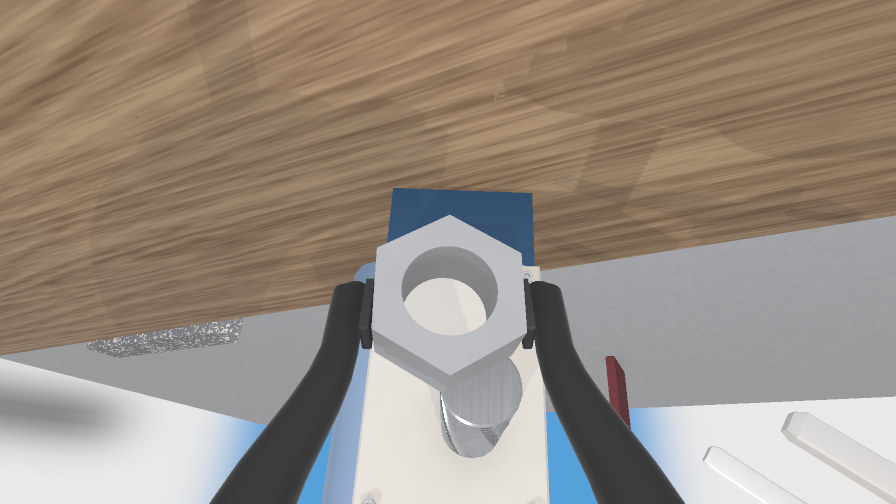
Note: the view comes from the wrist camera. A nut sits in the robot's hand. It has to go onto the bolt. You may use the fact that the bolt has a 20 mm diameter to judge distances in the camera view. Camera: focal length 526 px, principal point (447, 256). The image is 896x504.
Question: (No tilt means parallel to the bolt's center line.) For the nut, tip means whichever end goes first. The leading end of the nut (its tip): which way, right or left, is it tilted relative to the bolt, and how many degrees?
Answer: Left, 5°
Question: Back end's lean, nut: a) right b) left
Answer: a
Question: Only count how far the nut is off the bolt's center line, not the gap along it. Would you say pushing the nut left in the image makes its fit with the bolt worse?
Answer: Yes
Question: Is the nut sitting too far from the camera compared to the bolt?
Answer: Yes
